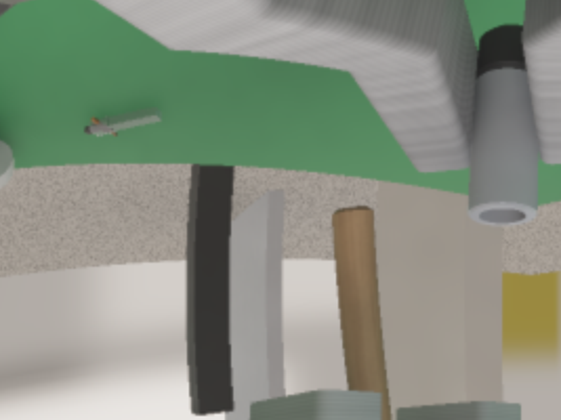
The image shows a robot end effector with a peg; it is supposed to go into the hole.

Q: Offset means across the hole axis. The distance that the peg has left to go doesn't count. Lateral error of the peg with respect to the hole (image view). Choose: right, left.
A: Left
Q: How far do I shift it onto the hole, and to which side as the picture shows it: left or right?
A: 21.9 mm to the right
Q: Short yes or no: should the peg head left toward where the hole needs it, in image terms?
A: No
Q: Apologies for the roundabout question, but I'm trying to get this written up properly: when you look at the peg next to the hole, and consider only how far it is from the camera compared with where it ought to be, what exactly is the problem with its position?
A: It's too close to the camera
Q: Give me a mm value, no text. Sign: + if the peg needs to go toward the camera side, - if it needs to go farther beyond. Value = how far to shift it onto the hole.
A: -5.3
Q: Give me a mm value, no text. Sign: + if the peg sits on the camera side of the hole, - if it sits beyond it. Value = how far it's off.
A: 5.3
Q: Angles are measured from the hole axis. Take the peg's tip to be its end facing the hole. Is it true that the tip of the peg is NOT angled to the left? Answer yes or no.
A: no
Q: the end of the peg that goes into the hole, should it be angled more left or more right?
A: right
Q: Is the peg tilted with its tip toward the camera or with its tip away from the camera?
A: It's tilted 13.7° with its tip toward the camera.
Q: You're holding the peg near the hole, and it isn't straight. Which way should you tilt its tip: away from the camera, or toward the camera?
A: away
